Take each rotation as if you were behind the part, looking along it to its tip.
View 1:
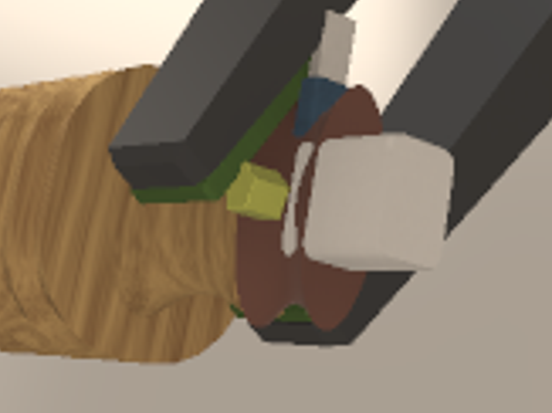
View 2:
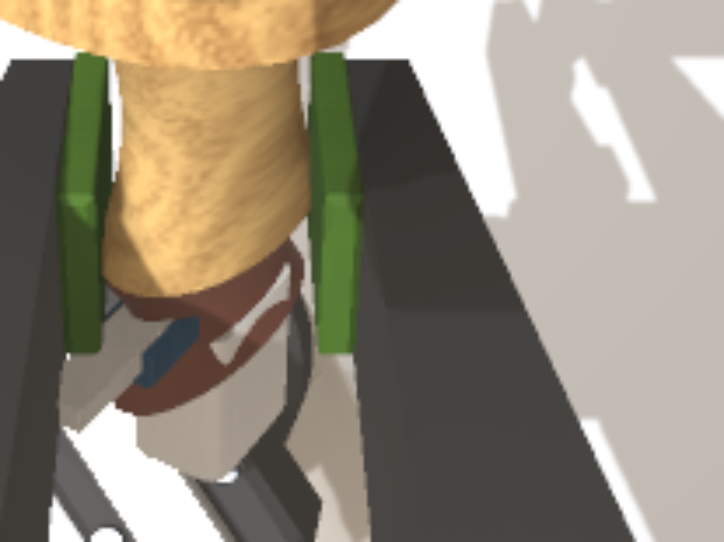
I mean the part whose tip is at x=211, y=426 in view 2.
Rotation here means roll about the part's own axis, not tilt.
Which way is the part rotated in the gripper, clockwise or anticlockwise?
Clockwise
